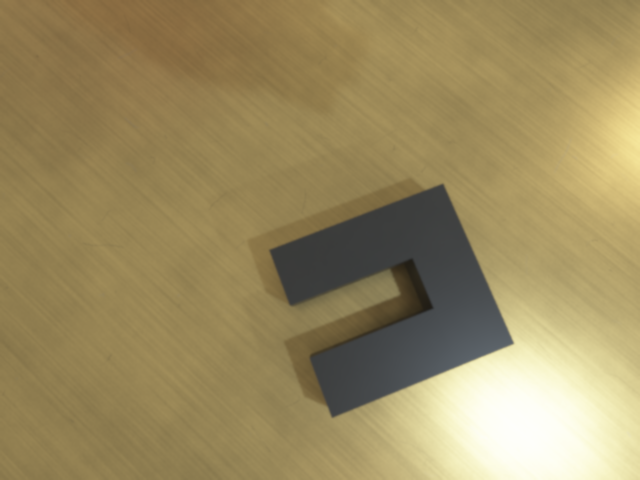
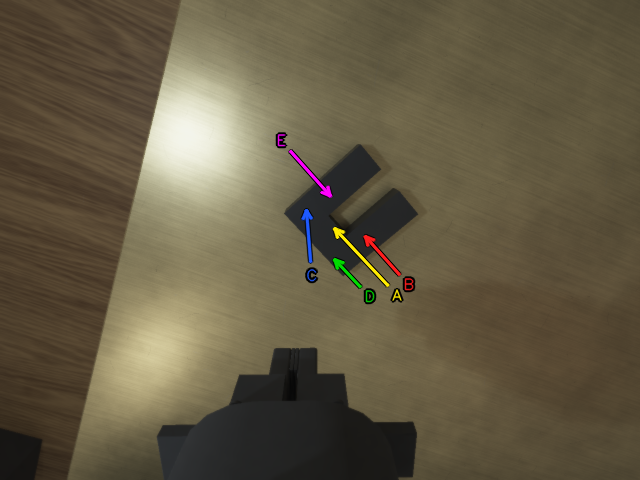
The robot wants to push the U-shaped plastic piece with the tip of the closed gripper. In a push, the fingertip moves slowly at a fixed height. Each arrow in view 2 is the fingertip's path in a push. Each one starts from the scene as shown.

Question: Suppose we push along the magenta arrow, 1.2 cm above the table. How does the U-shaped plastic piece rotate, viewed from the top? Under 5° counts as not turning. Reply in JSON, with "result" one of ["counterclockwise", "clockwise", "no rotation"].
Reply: {"result": "no rotation"}

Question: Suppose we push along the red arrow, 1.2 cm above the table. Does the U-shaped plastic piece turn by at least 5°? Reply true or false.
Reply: false
